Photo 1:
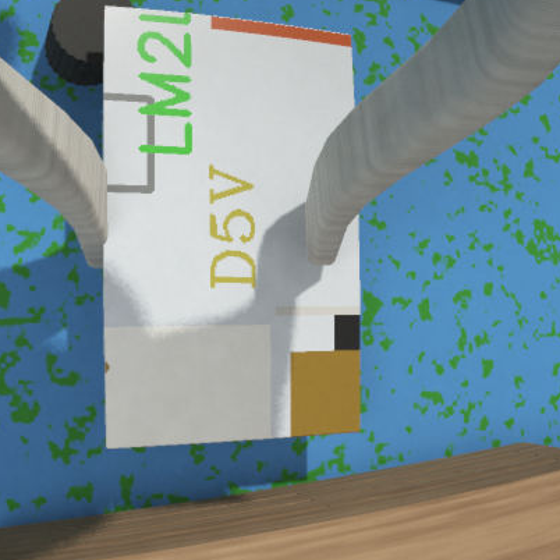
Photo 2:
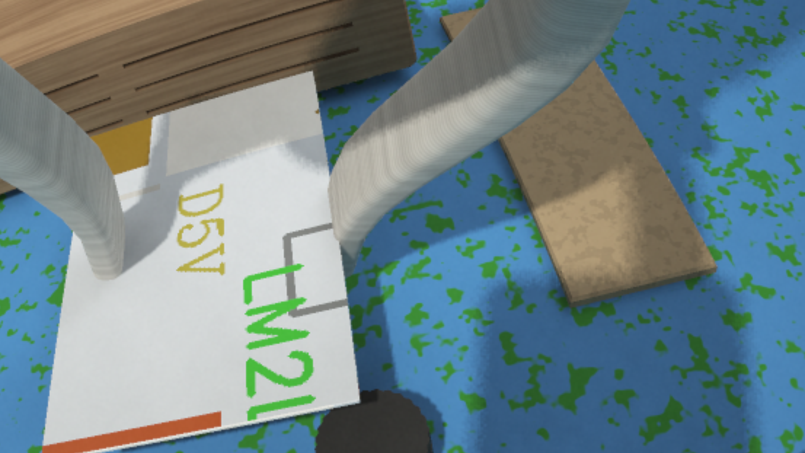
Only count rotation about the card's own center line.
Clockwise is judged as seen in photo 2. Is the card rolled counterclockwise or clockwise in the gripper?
Counterclockwise

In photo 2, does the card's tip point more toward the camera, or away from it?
Away

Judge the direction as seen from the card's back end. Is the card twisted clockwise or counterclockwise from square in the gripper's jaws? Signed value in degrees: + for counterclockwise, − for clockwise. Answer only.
19

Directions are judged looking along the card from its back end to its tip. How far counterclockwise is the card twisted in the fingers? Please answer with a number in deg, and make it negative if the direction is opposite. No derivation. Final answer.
19
